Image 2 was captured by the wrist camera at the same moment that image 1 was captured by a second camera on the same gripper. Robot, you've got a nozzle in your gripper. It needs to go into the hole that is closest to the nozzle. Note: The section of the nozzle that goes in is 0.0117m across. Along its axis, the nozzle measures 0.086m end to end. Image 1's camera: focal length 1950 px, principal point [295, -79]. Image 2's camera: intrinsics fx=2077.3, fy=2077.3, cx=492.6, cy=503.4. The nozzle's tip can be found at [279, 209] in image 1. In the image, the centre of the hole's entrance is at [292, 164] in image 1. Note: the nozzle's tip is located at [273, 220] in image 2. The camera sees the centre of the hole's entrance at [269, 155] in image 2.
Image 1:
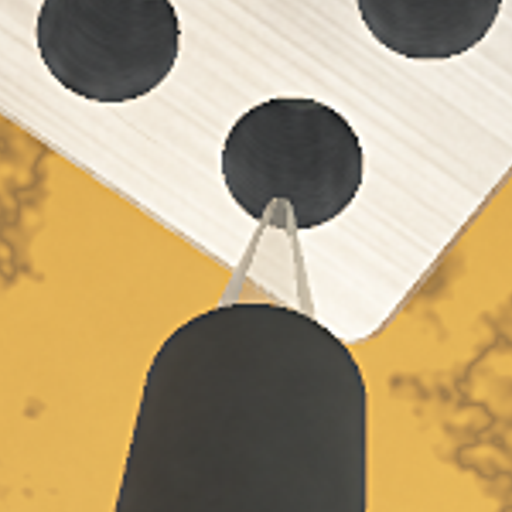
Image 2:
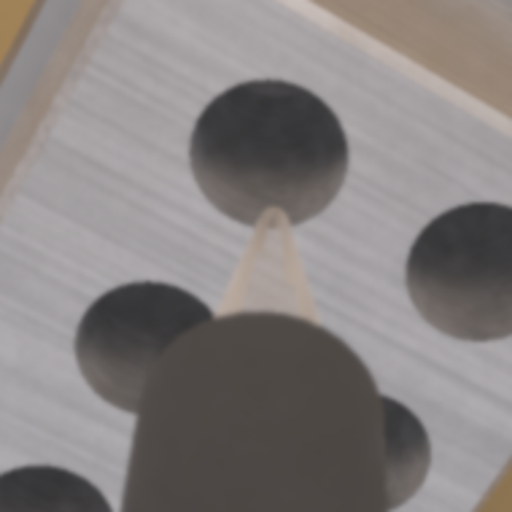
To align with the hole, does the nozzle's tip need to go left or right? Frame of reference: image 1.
Right
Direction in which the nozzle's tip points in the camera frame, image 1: [0.04, -0.26, 0.96]
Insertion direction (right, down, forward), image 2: [-0.07, -0.51, 0.86]
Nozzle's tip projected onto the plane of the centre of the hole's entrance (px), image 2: [277, 162]
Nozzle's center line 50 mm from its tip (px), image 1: [242, 504]
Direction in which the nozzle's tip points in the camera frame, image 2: [-0.07, -0.50, 0.86]
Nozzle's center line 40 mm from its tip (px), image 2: [259, 446]
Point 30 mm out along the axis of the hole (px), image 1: [277, 295]
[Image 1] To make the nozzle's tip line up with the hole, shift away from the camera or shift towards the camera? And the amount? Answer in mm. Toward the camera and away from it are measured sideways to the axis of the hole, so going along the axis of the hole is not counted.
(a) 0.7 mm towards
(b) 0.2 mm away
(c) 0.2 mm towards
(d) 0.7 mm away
d
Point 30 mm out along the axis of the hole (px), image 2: [259, 298]
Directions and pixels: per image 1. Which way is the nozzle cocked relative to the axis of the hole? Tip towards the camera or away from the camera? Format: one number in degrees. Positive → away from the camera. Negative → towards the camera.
-1
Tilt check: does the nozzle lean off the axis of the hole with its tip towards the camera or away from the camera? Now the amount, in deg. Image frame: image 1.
Towards, 1°
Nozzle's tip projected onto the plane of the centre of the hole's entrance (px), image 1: [286, 157]
